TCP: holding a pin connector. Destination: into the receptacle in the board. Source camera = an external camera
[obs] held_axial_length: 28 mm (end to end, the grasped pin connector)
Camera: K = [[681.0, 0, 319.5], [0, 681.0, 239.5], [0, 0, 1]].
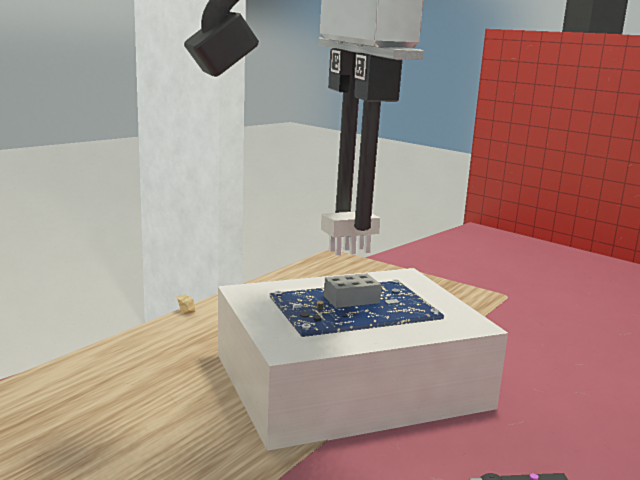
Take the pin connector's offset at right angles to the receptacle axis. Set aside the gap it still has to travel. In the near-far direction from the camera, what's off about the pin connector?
It's too near the camera.
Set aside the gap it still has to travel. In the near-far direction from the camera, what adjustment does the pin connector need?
Move it farther from the camera.
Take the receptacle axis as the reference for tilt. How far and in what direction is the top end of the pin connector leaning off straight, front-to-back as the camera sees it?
4° away from the camera
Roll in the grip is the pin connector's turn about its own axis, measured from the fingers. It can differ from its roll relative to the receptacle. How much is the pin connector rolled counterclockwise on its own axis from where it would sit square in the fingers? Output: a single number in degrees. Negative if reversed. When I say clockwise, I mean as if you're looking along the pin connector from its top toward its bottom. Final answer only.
0
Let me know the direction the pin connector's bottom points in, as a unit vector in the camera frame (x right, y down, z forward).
[-0.02, 0.97, 0.23]
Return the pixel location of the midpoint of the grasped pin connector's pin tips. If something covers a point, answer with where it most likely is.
(349, 251)
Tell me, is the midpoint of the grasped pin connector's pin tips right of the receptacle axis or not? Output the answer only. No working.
no
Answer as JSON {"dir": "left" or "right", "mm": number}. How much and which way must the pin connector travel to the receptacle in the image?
{"dir": "right", "mm": 4.0}
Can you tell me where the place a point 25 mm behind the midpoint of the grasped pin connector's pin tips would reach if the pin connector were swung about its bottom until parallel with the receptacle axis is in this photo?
(351, 220)
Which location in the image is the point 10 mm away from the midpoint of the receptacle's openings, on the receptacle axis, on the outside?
(353, 268)
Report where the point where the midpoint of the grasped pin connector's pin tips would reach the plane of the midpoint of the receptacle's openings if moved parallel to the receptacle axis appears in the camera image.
(347, 287)
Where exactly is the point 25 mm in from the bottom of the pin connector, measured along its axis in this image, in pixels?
(350, 219)
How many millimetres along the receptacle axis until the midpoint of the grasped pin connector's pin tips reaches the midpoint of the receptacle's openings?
29.1 mm
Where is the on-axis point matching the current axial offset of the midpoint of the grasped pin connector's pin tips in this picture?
(355, 245)
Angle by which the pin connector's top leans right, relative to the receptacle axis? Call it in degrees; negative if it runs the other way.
-2
